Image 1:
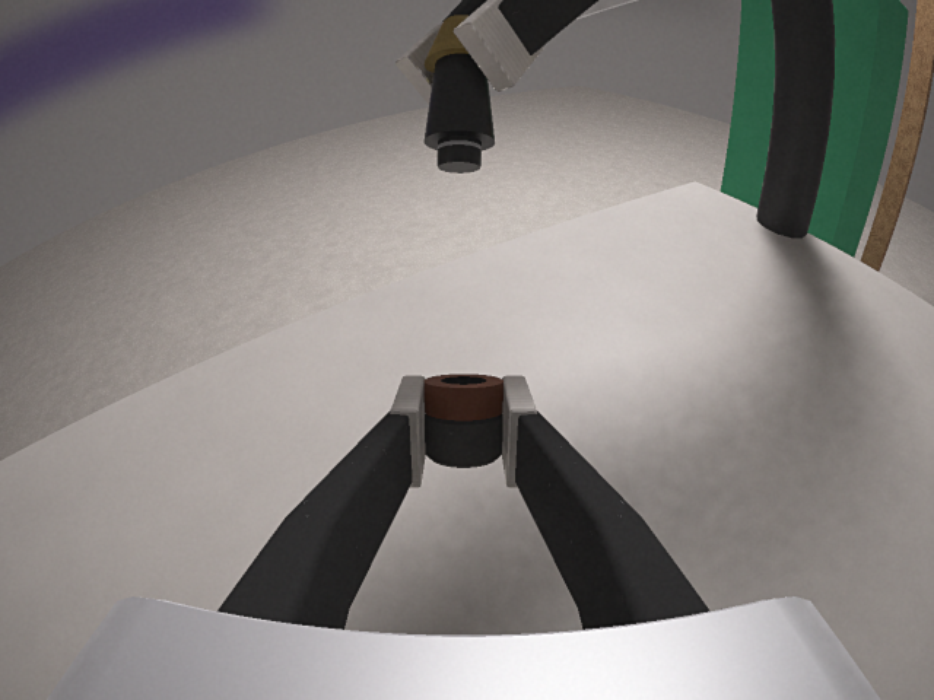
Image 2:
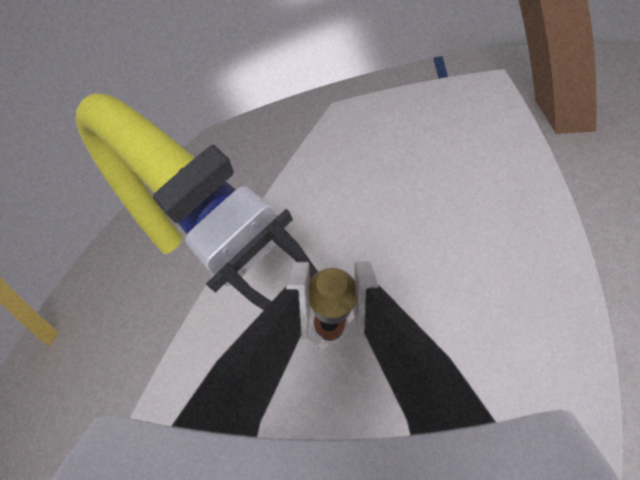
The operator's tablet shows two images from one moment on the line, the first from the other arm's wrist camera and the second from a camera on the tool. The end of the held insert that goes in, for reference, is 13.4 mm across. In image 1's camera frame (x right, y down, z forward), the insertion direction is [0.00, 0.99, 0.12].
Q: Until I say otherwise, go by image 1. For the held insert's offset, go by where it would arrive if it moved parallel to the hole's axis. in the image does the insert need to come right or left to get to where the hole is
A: right
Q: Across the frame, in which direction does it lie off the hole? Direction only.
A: left
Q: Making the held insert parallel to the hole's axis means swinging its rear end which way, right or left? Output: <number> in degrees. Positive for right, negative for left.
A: -1
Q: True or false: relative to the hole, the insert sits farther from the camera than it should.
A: True
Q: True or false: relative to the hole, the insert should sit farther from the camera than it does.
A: False
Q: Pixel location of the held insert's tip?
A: (459, 167)
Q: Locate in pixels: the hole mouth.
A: (463, 380)
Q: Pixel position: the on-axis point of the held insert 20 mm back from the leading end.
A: (460, 108)
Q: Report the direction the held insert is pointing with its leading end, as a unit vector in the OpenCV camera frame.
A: [-0.01, 0.99, 0.11]
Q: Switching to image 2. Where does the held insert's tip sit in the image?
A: (332, 306)
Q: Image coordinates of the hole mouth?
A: (329, 322)
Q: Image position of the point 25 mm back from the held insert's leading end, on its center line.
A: (332, 297)
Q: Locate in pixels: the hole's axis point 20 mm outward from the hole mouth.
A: (329, 318)
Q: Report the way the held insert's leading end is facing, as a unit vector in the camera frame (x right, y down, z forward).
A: [0.05, 0.36, 0.93]
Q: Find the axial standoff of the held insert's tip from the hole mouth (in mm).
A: 64.6
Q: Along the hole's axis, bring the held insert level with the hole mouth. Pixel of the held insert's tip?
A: (332, 322)
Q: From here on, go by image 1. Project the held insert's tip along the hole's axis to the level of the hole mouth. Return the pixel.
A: (459, 379)
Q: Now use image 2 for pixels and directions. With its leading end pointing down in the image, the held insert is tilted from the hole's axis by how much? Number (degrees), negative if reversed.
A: -1
